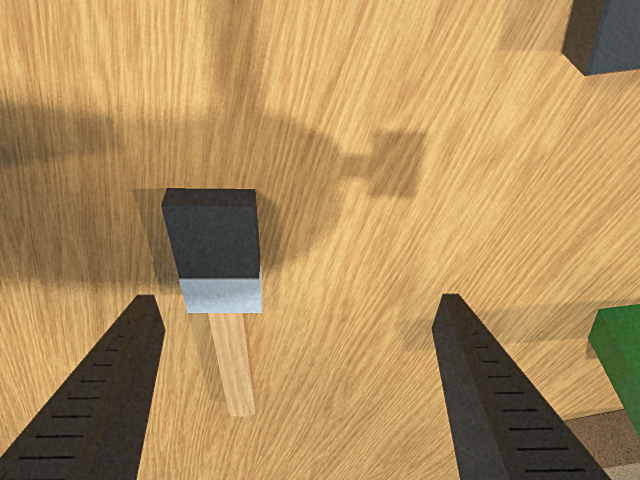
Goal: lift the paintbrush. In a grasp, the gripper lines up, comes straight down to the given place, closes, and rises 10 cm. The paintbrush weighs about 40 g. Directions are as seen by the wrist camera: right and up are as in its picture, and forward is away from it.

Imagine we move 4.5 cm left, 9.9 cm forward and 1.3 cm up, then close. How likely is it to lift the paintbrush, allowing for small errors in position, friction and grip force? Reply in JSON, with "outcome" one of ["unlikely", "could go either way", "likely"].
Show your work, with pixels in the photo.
Open fingertips: (135, 252) and (290, 252)
Their height above the table: 0.8 cm
Way in: clear.
The fingers overlap it by 0.4 cm from their tips.
Width at the pads: 3.8 cm
Once gripped, the pads press on it head-on.
Weight: about 40 g
Center of mass: (227, 310), 4.6 cm horizontally from the middle of where it's gripped
The pads can hold that.
Answer: {"outcome": "likely"}
